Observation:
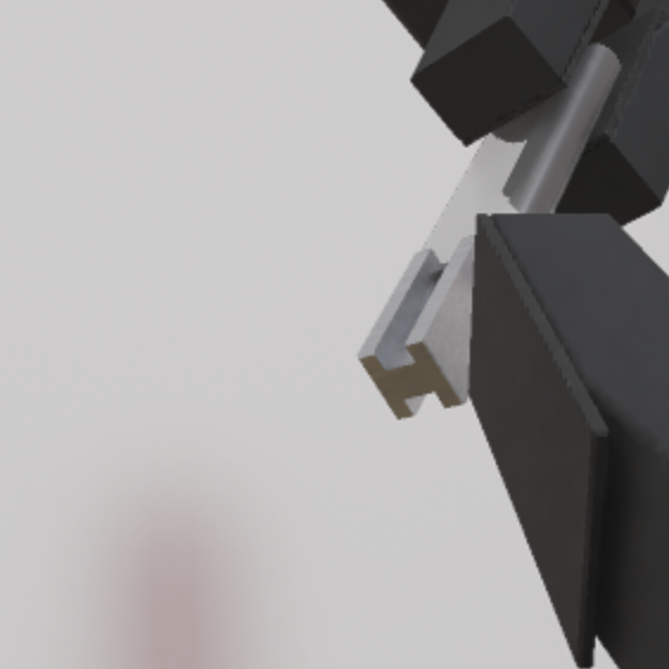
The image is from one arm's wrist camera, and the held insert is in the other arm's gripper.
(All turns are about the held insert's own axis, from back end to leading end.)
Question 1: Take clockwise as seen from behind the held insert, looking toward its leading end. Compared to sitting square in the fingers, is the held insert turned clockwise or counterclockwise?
counterclockwise
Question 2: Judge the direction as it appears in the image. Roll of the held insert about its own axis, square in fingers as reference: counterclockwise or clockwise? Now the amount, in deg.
10° clockwise
